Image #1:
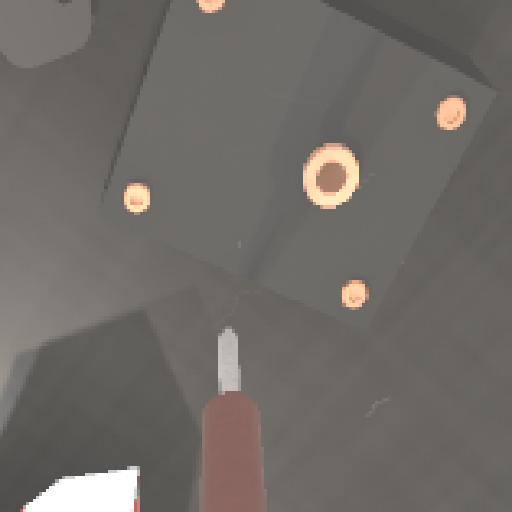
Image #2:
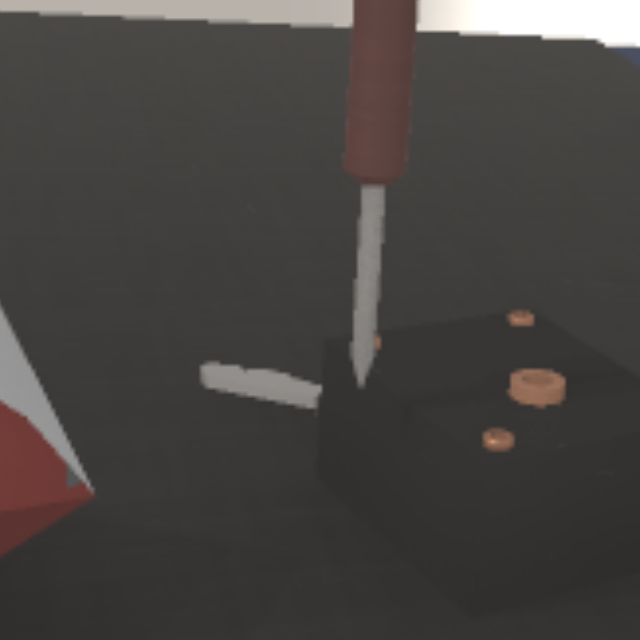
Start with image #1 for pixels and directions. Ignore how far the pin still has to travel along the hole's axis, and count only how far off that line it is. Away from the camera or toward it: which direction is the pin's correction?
Toward the camera.
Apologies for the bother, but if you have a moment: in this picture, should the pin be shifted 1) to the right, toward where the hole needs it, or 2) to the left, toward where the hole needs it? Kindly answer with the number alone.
1
